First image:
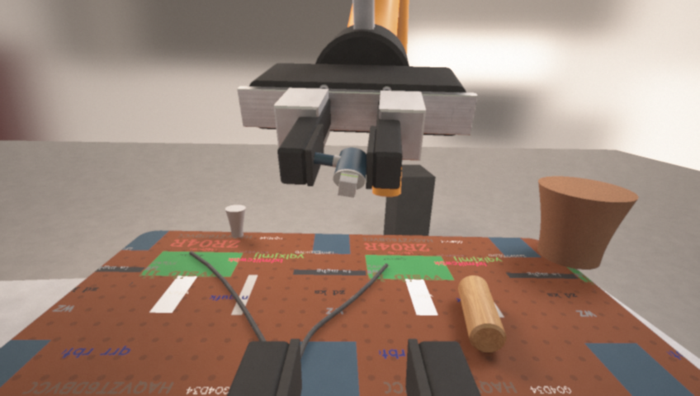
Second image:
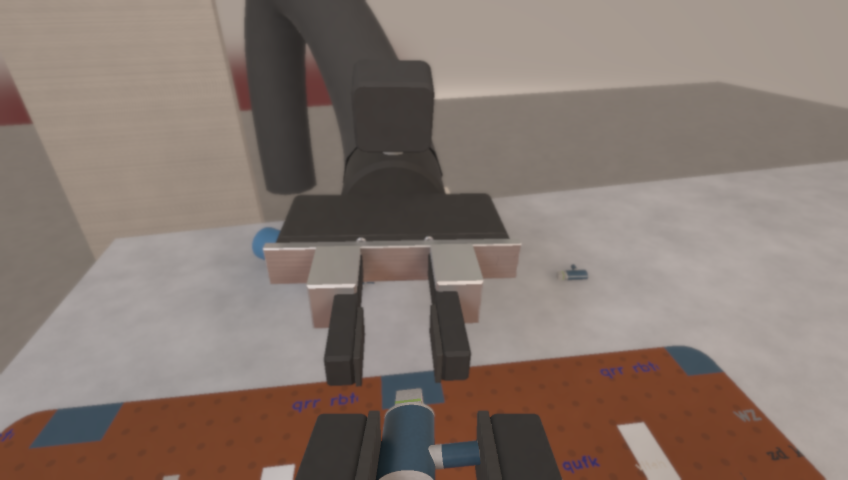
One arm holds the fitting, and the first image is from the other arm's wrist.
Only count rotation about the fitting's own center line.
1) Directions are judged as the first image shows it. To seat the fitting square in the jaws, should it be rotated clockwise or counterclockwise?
counterclockwise

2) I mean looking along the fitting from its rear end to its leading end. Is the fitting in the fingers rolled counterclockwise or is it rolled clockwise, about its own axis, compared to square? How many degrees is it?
counterclockwise, 7°

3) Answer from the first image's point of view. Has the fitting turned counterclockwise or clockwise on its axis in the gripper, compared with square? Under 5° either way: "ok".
clockwise

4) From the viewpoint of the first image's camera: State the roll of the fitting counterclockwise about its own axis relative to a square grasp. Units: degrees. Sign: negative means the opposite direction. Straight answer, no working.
-7
